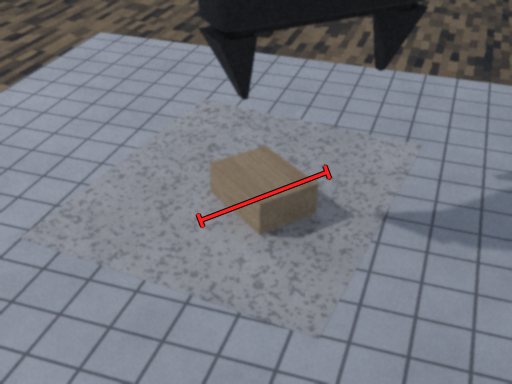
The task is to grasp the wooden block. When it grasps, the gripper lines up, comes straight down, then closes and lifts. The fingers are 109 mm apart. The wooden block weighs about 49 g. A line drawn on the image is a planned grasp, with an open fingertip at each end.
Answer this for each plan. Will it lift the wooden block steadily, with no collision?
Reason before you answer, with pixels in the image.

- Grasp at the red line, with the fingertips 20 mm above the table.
Open fingertips: (200, 220) and (327, 172)
Way in: clear.
The fingers overlap it by 5 mm from their tips.
Width at the pads: 50 mm
Once gripped, the pads press on it about 5° from head-on.
Weight: about 49 g
Center of mass: (262, 187), 20 mm horizontally from the middle of where it's gripped
The pads can hold that.
Answer: Yes.
